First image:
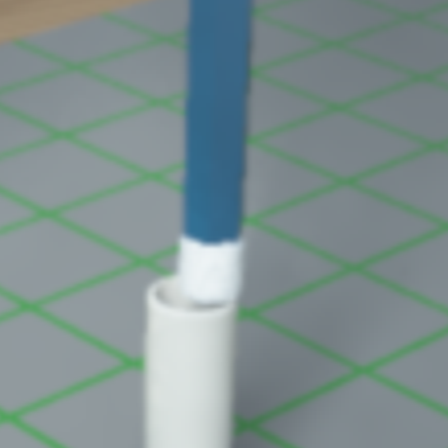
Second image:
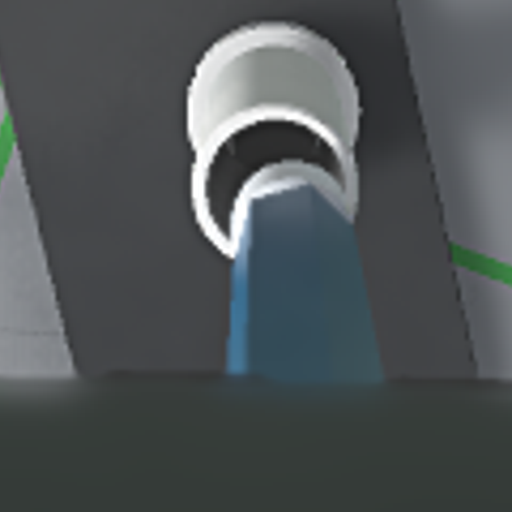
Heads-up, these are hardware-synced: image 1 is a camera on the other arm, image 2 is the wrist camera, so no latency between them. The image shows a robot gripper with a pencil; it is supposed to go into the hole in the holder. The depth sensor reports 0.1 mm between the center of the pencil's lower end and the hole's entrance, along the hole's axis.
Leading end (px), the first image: [210, 292]
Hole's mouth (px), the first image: [192, 294]
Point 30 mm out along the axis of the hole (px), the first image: [198, 120]
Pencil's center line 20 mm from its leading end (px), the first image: [214, 179]
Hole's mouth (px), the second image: [275, 188]
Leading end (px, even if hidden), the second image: [291, 217]
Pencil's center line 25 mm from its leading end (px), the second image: [296, 280]
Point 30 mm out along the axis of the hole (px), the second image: [277, 261]
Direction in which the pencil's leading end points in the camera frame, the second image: [0.01, -0.20, 0.98]
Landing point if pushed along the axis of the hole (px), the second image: [291, 216]
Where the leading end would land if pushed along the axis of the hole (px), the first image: [210, 293]
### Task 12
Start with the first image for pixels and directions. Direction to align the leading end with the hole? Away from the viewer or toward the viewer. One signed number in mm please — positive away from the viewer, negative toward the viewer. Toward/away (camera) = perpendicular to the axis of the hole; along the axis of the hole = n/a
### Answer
-0.3
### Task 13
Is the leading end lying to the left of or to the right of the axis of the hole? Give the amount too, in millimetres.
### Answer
3.0 mm right
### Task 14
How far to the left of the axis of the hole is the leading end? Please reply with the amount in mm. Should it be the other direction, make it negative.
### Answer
-3.0
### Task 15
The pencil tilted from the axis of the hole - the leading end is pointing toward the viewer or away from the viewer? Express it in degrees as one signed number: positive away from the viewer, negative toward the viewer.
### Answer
0.0
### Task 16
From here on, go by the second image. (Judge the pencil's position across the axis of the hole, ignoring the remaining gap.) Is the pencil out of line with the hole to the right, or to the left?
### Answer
right
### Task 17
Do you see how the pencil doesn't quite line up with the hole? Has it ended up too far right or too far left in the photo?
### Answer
It's ended up too far right.
